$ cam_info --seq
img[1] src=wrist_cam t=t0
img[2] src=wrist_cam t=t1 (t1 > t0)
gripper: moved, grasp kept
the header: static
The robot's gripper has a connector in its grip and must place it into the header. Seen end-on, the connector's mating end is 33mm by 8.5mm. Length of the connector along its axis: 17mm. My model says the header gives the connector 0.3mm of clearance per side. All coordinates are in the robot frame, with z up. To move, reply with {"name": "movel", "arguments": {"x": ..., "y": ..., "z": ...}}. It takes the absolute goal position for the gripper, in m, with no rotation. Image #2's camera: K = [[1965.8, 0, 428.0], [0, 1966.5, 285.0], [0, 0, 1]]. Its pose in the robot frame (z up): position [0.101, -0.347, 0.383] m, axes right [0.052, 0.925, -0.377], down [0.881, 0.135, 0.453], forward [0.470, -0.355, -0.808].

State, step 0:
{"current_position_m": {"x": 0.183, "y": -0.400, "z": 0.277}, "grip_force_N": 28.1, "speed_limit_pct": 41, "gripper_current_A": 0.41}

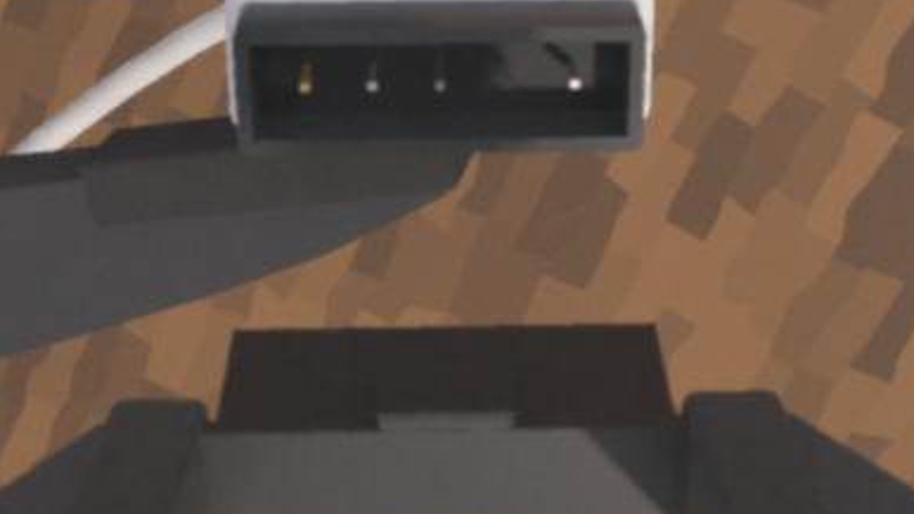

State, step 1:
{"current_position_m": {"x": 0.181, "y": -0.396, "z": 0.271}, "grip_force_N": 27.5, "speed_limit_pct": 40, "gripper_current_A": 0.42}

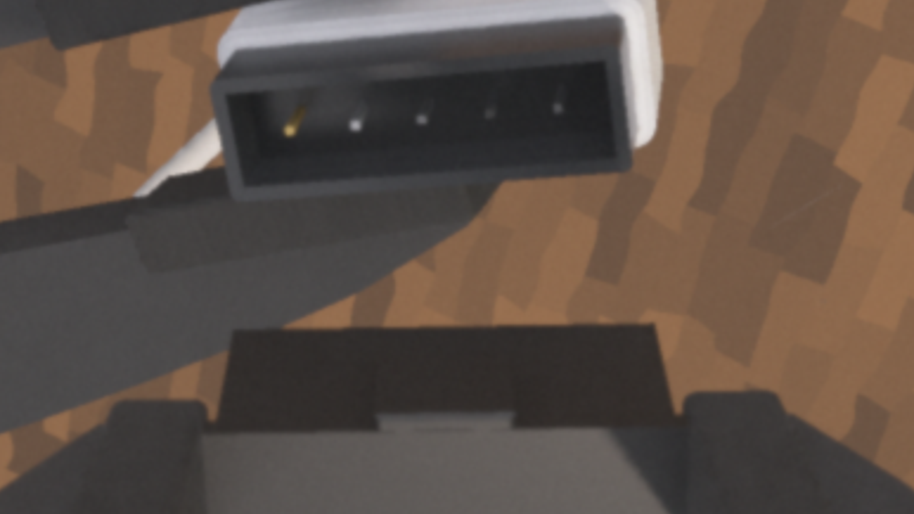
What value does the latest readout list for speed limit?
40%

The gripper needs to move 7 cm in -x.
{"name": "movel", "arguments": {"x": 0.111, "y": -0.396, "z": 0.271}}

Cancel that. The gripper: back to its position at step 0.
{"name": "movel", "arguments": {"x": 0.183, "y": -0.400, "z": 0.277}}
